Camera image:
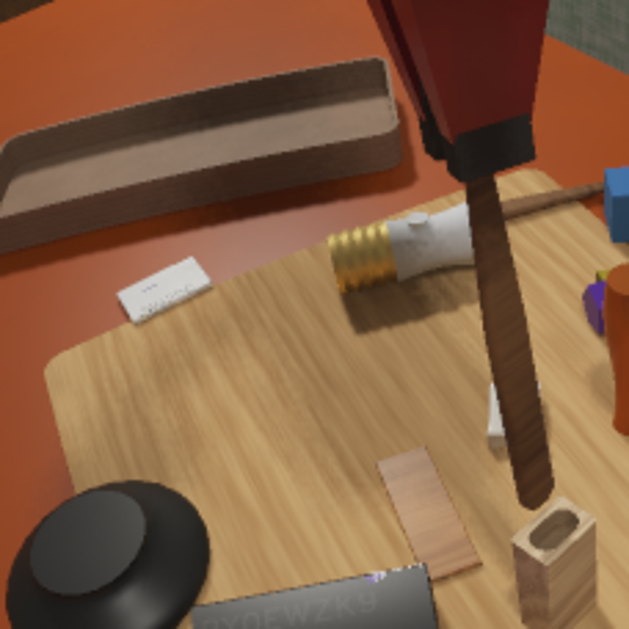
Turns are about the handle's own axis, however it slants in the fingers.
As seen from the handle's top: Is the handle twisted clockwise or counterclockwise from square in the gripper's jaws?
Counterclockwise

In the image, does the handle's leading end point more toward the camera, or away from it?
Away
